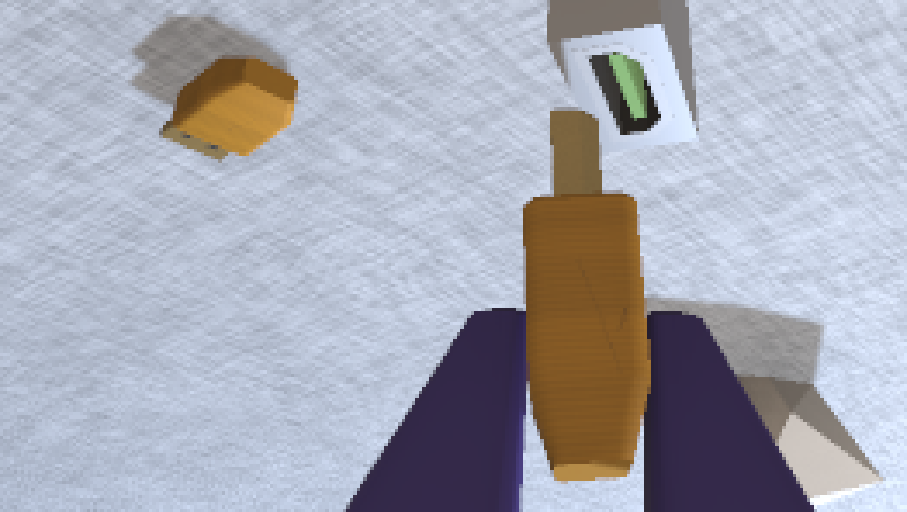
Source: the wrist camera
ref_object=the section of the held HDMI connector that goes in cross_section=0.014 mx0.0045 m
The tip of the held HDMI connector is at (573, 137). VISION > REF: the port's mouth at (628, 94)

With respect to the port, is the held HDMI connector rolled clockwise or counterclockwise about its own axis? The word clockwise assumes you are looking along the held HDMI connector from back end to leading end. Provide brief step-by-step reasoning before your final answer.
Across its leading end, its midline runs from (551, 138) to (596, 136)
Matched to the port, that would run from (551, 140) to (595, 134)
So it's rolled about 15° clockwise
So: clockwise
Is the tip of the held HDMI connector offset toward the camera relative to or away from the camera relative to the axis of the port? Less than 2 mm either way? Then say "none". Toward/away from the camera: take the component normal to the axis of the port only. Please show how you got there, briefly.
Leading end at (573, 137), port at (628, 94)
Gap along the axis ≈ 4.0 mm
Pushed straight in, it lands at (573, 104)
Its miss has a component of 8.8 px away from the camera
Scale that way ≈ 5.68 px/mm
Offset = 8.8 / 5.68 = 1.5 mm
So: none
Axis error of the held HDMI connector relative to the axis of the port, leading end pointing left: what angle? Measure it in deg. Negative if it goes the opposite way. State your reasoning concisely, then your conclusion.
Leading end at (573, 137)
30 mm back along its center line: (591, 461)
If it were straight, that would be at (574, 448)
The difference has a component of 16.1 px right
At about 11.98 px/mm, that's 16.1 / 11.98 = 1.3 mm
Its back end leans asin(1.3 / 30) = 2° that way, so its leading end points left
So: +2
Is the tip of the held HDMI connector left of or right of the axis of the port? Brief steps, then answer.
Leading end at (573, 137), port at (628, 94)
Gap along the axis ≈ 4.0 mm
Pushed straight in, it lands at (573, 104)
Its miss has a component of 54.5 px left
Scale that way ≈ 9.97 px/mm
Offset = 54.5 / 9.97 = 5.5 mm
So: left
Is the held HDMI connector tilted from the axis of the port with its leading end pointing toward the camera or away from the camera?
toward
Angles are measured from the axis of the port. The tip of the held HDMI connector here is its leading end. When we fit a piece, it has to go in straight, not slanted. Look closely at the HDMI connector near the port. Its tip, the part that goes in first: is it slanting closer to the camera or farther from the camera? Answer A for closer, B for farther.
A
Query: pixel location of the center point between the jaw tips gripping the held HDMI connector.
(586, 325)
